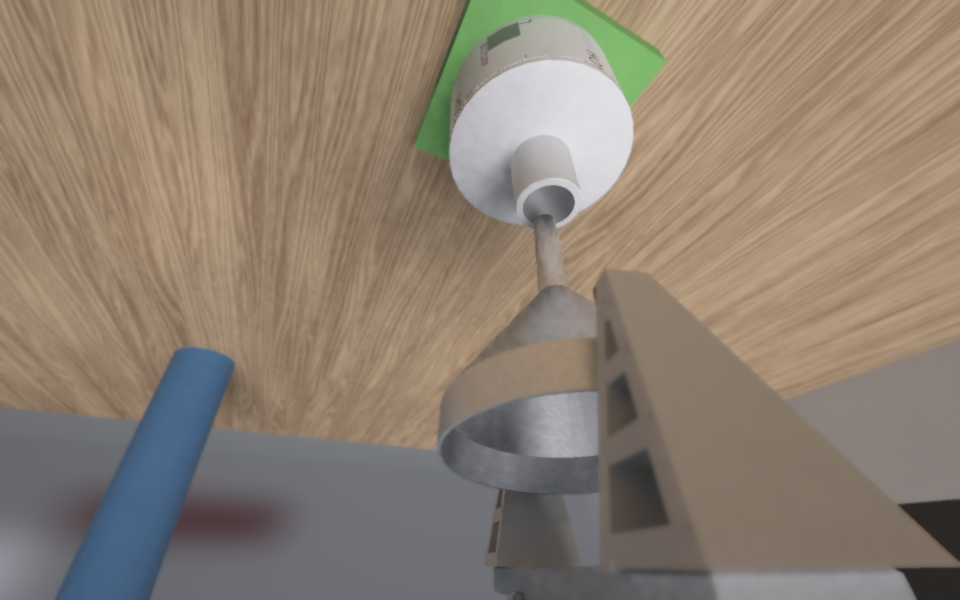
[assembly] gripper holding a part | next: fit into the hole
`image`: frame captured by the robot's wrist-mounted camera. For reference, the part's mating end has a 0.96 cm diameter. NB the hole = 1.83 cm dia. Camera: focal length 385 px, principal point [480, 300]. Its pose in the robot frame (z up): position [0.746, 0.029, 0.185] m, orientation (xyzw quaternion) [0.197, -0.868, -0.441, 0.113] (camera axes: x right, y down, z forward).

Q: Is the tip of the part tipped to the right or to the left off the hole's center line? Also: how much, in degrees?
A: right, 1°
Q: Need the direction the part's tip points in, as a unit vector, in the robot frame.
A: [-0.08, 0.06, -1.00]
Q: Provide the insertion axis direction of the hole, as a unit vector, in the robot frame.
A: [0.00, 0.00, -1.00]
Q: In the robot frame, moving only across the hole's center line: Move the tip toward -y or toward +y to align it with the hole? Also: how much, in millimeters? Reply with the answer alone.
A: -y, 5.4 mm
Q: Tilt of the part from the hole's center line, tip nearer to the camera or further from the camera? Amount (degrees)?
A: further, 5°
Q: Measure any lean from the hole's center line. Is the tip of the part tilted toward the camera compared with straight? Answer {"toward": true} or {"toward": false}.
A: {"toward": false}
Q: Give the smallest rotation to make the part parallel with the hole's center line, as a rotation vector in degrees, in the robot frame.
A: [-3, -4, 0]
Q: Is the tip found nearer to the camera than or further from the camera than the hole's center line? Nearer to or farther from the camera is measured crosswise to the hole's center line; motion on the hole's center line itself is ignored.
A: further
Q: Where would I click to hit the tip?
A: [544, 222]
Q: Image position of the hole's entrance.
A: [548, 206]
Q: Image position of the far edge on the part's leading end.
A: [545, 230]
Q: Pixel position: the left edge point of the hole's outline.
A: [523, 212]
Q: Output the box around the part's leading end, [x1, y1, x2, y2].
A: [533, 214, 555, 231]
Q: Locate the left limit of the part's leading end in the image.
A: [533, 224]
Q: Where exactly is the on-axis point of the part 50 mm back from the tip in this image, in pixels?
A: [560, 336]
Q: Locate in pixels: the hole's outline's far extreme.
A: [551, 224]
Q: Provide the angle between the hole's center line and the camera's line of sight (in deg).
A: 42°
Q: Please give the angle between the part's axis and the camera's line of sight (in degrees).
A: 38°
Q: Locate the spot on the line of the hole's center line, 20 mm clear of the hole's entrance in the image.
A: [556, 248]
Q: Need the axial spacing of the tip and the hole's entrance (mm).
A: 2.3 mm
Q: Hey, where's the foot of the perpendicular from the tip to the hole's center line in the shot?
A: [549, 210]
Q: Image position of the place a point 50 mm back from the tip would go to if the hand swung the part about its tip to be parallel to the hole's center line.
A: [565, 344]
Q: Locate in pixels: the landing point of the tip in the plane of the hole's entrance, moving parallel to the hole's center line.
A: [543, 218]
